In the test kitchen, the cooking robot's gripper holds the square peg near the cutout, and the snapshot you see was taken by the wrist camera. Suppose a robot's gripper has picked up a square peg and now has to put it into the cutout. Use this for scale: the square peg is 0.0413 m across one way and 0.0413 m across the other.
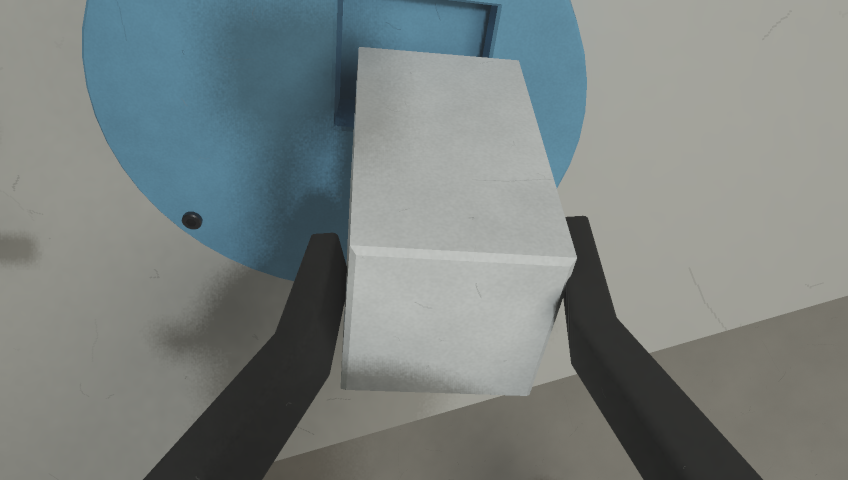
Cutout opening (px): [410, 71]
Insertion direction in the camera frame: [0.03, -0.66, 0.75]
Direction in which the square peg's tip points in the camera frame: [-0.05, -0.66, 0.75]
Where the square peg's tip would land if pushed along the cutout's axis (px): [431, 82]

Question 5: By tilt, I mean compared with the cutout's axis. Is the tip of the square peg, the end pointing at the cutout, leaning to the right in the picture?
No

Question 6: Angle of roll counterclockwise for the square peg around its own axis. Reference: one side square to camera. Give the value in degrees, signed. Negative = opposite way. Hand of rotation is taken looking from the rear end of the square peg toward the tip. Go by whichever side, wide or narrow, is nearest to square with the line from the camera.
-12

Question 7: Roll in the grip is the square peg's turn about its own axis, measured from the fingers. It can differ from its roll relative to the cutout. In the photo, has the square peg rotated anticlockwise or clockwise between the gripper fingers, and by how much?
It has rotated 15° clockwise between the fingers.

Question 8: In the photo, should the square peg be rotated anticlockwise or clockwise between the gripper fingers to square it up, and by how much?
It should be rotated 15° anticlockwise between the fingers.

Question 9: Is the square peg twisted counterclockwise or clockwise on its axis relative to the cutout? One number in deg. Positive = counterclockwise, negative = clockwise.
-1

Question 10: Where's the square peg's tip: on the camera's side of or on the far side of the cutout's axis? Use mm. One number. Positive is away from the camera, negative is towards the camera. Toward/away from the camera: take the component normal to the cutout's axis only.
3.3

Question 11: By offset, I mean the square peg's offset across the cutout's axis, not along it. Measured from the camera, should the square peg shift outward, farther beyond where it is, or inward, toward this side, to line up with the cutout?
Inward

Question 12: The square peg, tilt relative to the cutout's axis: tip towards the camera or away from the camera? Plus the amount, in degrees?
0 deg
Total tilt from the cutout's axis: 4 deg
